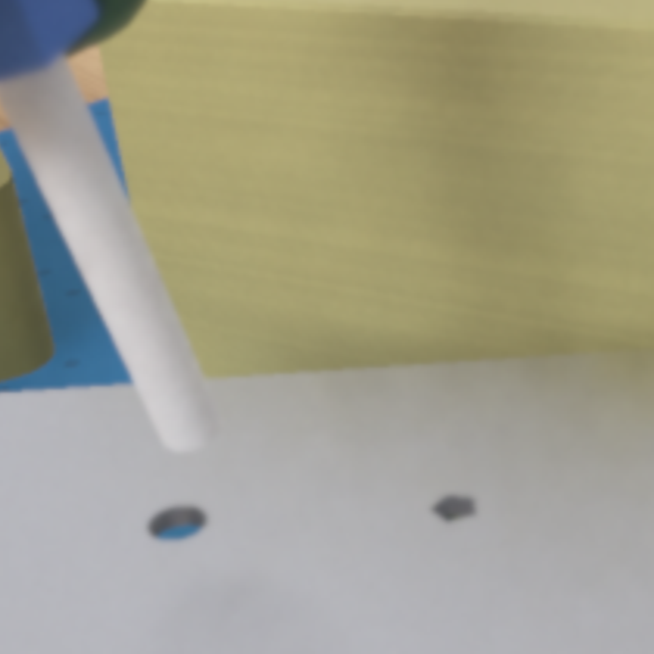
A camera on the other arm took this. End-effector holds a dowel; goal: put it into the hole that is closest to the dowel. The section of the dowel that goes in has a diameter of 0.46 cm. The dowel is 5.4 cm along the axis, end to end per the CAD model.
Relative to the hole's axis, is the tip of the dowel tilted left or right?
right

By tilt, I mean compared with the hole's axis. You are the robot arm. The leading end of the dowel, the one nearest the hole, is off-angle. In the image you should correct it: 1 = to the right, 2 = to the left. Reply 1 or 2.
2

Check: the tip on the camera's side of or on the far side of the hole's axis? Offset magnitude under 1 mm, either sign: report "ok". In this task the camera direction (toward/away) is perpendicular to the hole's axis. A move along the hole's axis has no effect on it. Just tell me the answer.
camera's side

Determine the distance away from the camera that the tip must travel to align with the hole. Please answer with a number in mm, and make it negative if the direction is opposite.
3

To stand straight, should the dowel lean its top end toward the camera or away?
away

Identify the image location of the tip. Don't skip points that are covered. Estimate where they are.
(192, 428)

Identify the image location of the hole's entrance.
(177, 522)

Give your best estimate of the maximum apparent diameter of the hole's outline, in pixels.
62 px

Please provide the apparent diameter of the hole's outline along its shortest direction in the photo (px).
33 px

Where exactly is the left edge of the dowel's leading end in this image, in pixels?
(162, 439)

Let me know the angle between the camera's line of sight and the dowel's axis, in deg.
50°

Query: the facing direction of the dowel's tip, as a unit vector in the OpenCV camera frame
[0.26, 0.67, 0.70]

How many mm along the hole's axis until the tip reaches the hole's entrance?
9 mm

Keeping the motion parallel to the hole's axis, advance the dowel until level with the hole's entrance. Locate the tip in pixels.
(212, 535)

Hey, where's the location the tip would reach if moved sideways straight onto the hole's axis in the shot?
(155, 418)
